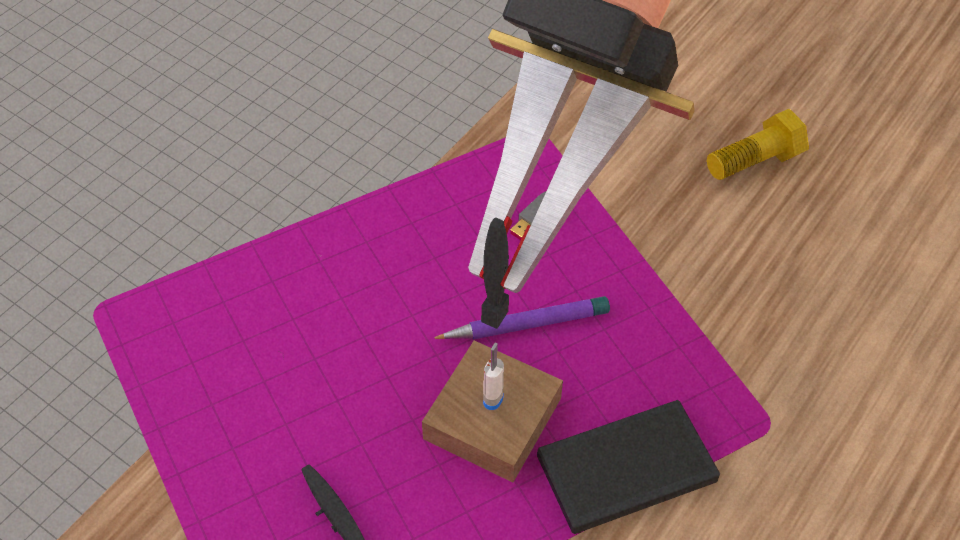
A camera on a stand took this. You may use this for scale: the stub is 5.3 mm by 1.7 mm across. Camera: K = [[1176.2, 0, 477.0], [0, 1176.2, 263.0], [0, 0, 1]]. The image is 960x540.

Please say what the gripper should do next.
It's lined up and straight, so guide it straight on.

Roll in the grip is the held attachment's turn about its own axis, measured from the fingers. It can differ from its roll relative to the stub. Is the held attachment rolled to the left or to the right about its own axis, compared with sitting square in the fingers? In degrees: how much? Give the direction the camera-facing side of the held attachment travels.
0°

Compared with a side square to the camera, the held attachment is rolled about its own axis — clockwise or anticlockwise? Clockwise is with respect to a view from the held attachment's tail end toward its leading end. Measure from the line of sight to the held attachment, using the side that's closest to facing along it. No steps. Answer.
Clockwise
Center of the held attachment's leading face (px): (494, 316)
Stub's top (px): (494, 346)
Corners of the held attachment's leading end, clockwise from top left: (492, 303), (509, 310), (497, 329), (480, 322)
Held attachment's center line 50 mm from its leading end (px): (496, 258)
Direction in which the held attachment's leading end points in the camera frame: [0.00, 0.60, 0.80]
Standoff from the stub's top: 29 mm
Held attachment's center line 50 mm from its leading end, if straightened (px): (496, 258)
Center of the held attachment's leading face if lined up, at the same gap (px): (494, 316)
